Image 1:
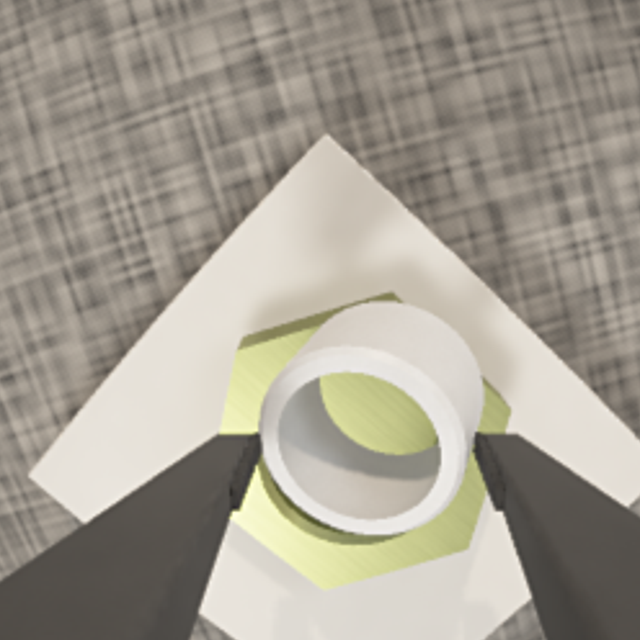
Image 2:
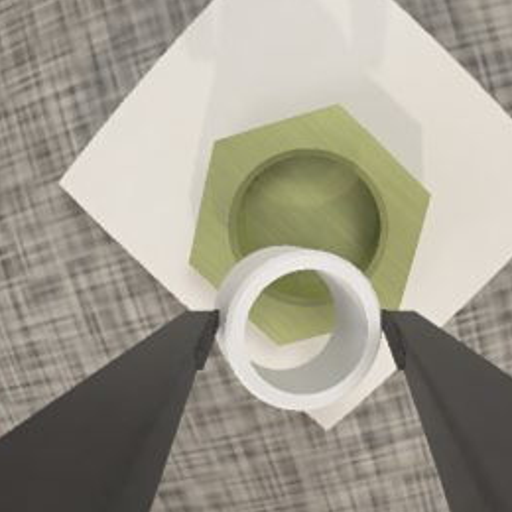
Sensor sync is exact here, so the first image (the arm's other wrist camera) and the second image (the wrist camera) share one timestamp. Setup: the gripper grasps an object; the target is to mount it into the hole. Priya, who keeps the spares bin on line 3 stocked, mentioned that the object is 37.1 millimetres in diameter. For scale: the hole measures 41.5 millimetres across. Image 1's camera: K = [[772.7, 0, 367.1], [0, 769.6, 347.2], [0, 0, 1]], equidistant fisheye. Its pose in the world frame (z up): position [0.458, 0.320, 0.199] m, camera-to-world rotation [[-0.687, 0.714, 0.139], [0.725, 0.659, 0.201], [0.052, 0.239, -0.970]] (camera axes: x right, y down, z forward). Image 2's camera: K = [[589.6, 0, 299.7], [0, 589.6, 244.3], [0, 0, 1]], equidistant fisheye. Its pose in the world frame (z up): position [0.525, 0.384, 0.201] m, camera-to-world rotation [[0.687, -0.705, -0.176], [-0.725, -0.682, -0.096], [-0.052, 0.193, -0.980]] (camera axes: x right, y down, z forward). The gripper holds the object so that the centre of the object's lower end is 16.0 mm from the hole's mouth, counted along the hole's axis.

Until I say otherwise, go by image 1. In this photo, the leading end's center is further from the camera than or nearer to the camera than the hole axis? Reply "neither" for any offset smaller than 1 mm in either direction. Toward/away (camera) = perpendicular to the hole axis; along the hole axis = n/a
Nearer
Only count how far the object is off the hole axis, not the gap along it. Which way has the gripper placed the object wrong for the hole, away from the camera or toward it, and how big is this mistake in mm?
Toward the camera, 19.2 mm.
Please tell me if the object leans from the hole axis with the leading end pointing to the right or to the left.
Right
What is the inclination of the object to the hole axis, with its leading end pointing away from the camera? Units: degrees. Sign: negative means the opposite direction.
-5.6
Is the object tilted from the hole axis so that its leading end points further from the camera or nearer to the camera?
Nearer
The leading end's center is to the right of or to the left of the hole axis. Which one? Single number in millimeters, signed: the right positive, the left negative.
9.0
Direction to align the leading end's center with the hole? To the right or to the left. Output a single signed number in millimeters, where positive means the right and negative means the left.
-9.0
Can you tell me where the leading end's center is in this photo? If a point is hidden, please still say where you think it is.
[390, 390]
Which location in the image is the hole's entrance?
[358, 456]
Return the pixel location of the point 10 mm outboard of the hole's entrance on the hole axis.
[359, 474]
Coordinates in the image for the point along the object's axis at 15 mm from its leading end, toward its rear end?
[370, 425]
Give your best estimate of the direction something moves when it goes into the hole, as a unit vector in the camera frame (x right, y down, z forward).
[-0.05, -0.24, 0.97]
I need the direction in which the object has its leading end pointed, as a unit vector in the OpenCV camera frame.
[0.26, -0.37, 0.89]
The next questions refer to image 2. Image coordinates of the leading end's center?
[283, 316]
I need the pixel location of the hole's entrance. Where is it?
[307, 229]
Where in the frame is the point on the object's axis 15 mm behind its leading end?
[297, 326]
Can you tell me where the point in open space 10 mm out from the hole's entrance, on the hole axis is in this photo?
[306, 235]
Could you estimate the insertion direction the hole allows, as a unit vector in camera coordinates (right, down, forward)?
[0.05, -0.19, 0.98]
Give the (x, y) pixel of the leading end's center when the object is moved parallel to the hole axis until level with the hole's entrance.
[287, 298]
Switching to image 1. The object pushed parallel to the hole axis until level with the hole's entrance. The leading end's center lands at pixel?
[384, 369]
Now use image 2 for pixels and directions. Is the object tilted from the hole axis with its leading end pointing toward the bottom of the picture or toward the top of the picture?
Down
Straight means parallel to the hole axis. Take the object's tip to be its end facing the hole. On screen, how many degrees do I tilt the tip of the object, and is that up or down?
8.3°, up
